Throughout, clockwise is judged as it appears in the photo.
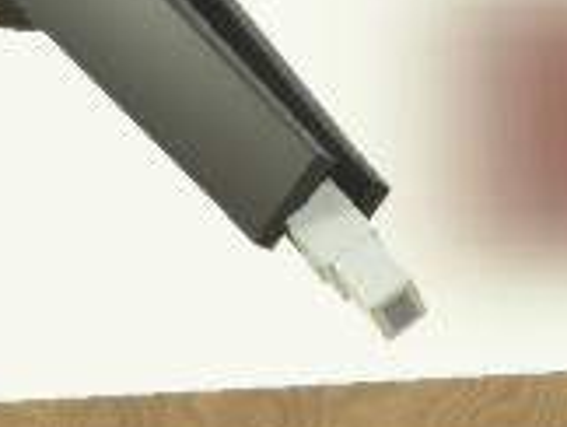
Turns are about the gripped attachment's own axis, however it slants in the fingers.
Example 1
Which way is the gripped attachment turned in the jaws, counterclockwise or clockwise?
clockwise
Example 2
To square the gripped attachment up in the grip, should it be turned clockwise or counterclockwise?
counterclockwise
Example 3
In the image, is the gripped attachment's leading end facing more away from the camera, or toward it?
toward
